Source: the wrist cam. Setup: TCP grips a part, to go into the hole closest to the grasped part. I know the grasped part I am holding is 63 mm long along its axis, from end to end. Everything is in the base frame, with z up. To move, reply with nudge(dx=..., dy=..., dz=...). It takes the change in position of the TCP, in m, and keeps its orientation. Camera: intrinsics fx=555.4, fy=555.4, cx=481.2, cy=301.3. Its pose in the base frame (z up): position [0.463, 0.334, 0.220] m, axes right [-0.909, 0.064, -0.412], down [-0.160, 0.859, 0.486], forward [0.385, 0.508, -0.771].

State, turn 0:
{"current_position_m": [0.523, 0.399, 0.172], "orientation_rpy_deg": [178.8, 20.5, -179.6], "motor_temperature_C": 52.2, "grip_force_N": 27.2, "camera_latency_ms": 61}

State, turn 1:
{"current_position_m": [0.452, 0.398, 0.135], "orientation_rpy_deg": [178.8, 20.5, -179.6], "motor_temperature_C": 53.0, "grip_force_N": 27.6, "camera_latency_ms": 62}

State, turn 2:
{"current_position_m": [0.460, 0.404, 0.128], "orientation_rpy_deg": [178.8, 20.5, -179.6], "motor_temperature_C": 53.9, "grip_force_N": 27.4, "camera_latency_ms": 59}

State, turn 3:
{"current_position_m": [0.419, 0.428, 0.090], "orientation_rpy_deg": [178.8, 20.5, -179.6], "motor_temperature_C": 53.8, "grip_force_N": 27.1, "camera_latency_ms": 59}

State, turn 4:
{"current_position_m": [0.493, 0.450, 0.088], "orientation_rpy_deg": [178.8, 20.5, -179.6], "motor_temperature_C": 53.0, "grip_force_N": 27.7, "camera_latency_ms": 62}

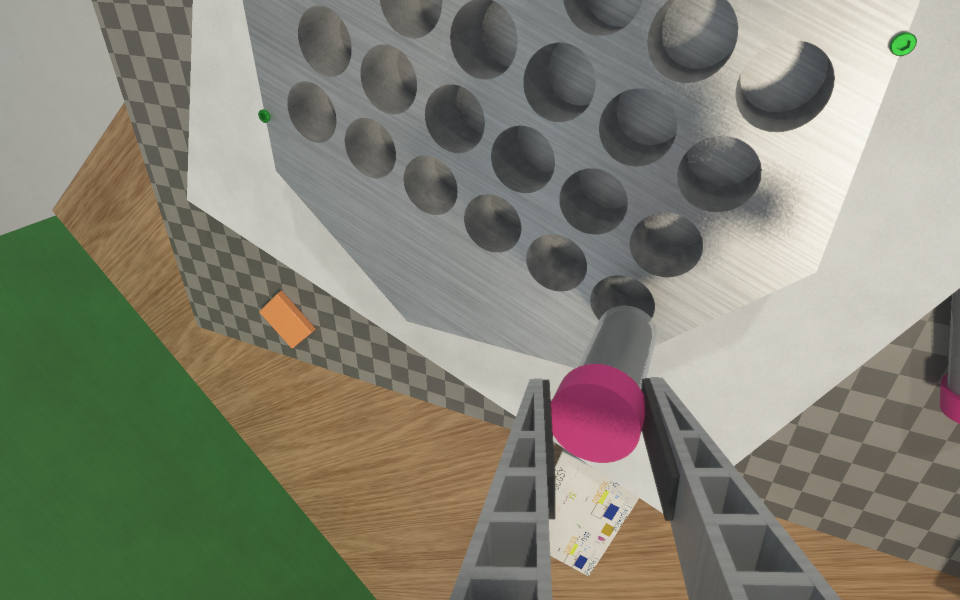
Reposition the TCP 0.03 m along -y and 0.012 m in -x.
nudge(dx=-0.012, dy=-0.030, dz=0.000)

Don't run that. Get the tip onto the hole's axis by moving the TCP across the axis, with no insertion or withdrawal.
nudge(dx=0.005, dy=-0.004, dz=0.000)

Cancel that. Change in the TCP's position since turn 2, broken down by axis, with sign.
[0.033, 0.046, -0.040]
